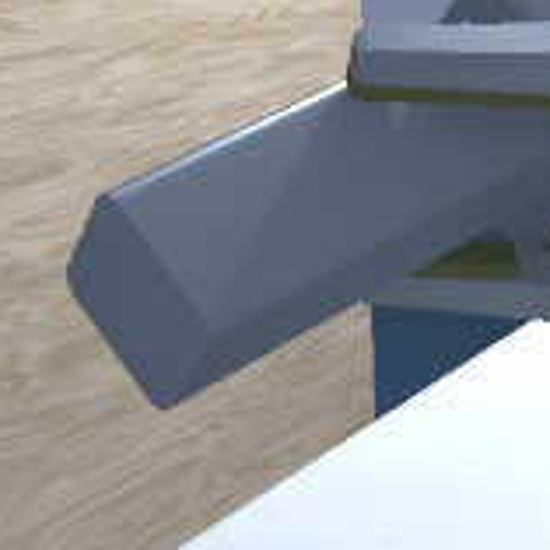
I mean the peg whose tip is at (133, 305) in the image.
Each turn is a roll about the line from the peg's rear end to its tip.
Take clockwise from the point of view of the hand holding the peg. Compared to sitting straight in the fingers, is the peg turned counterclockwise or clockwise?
counterclockwise
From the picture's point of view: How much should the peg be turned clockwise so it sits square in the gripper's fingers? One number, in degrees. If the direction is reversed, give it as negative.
-20
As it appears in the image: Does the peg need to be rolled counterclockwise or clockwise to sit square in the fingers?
counterclockwise
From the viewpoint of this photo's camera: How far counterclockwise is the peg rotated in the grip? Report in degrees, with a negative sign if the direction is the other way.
-20
